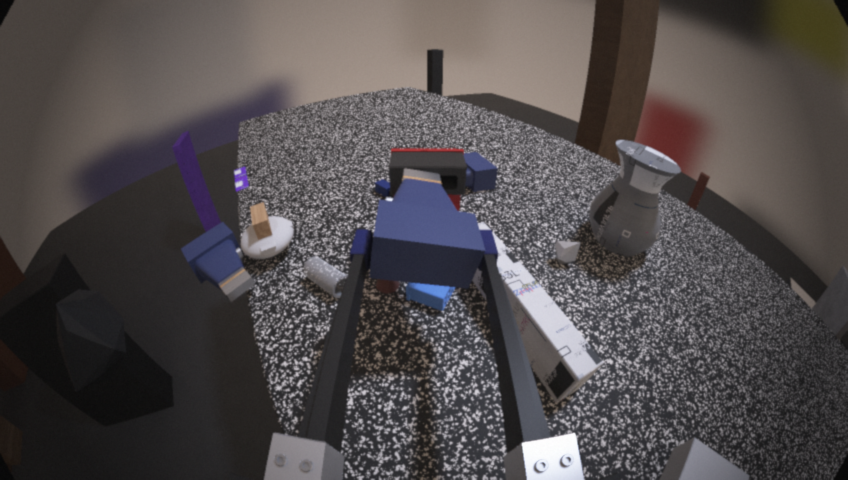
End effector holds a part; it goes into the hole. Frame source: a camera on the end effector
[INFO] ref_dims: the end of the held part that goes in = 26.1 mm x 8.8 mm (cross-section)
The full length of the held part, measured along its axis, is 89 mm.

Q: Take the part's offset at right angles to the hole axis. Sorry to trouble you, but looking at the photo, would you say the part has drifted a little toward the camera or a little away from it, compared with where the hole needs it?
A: toward
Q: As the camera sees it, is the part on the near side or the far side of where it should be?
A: the near side
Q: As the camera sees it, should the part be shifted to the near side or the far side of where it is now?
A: the far side
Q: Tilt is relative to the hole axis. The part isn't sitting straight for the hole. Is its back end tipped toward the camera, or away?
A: Away
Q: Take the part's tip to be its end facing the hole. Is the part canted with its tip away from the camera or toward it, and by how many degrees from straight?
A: Tip toward the camera, 1.6°
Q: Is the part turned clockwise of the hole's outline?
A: Yes.
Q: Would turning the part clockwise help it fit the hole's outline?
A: No.
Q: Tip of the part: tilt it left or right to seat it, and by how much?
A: Right by 1.8°
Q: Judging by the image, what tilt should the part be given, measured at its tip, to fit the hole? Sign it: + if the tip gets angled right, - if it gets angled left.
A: 1.8°
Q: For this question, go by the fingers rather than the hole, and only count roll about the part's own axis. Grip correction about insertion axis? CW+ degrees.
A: -11.2°
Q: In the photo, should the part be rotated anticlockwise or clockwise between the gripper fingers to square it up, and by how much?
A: It should be rotated 11.2° anticlockwise between the fingers.
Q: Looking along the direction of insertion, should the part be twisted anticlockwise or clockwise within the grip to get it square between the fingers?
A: anticlockwise
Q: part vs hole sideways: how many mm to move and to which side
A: 12 mm, right
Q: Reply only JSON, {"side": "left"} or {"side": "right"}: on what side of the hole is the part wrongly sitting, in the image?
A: {"side": "left"}
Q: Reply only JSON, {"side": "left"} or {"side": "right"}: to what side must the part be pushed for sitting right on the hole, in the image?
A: {"side": "right"}
